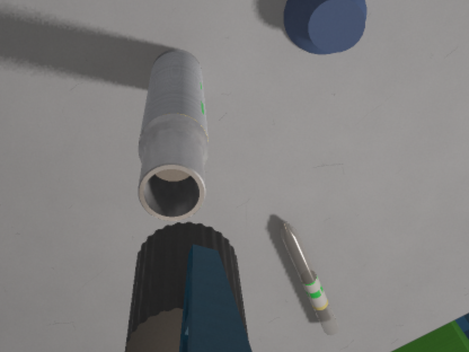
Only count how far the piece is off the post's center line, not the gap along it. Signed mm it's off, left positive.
-4.5 mm

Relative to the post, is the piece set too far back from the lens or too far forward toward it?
Too far back from the lens, 10.0 mm.

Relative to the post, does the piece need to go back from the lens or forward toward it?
Forward toward the lens, 10.0 mm.
